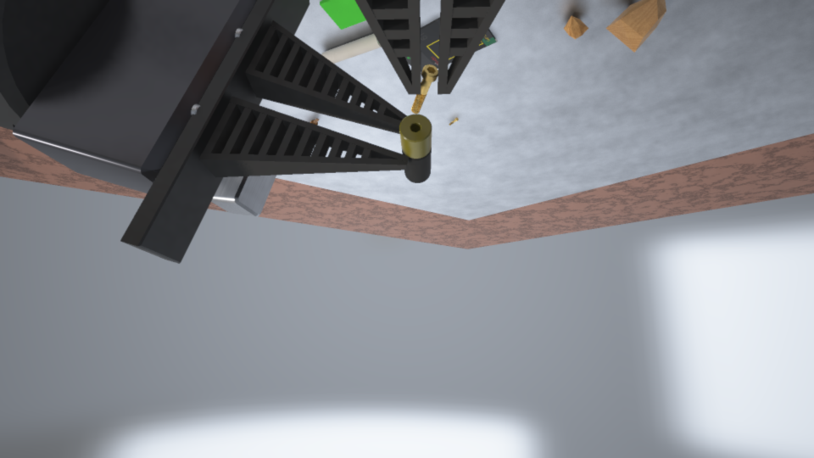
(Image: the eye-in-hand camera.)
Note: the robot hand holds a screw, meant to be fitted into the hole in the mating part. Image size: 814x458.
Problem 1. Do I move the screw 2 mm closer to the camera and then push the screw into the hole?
Not yet. Tilt the screw's rear end 17° left and 4° closer to the camera, pivoting on its tip. Then make that move, and push it straight in.
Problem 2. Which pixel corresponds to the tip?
(415, 110)
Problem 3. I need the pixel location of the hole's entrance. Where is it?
(415, 127)
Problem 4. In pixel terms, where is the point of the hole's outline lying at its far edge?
(415, 122)
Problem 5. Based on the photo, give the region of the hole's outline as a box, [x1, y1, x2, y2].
[410, 122, 420, 131]
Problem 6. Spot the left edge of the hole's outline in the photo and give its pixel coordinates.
(410, 127)
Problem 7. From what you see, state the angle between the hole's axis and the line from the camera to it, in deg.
34°
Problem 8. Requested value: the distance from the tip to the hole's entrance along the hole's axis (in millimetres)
6 mm
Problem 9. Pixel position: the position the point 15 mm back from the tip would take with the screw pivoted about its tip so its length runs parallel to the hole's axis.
(413, 77)
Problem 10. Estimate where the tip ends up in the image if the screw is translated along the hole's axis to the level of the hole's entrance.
(415, 121)
